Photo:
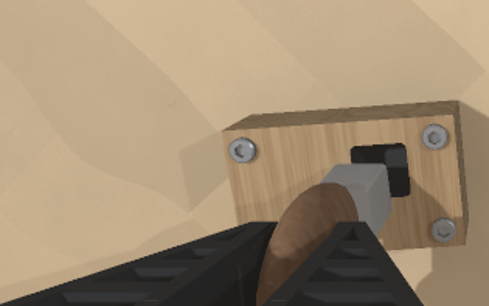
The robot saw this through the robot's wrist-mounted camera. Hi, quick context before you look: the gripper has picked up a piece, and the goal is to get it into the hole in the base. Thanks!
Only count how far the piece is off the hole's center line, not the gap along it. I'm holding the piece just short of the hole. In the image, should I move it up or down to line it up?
up
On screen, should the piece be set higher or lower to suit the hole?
higher
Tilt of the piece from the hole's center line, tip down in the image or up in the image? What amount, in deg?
7 degrees up
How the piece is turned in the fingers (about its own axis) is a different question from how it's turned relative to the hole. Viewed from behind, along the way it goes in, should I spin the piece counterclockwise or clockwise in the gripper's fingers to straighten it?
clockwise
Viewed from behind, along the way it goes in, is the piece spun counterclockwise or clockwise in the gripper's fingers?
counterclockwise
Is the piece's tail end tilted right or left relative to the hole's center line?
Left
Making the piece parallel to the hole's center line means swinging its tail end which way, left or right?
Right
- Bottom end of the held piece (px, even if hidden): (364, 187)
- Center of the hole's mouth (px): (380, 171)
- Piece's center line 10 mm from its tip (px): (351, 204)
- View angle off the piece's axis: 32 degrees
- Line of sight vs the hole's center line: 20 degrees
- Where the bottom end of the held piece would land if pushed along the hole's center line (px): (367, 183)
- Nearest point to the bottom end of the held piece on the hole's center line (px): (378, 175)
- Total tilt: 10 degrees
